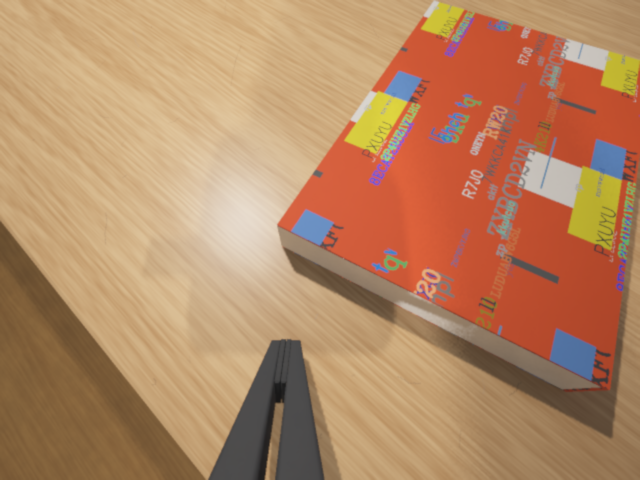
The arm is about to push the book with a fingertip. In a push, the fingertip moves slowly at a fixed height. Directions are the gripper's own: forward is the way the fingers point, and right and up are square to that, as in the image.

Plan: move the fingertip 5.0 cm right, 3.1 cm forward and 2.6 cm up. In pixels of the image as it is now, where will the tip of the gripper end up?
(401, 256)

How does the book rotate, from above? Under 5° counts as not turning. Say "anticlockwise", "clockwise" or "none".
none

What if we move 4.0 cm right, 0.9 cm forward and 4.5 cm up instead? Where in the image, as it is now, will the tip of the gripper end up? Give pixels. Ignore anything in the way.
(392, 235)

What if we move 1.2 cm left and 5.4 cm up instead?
(244, 219)
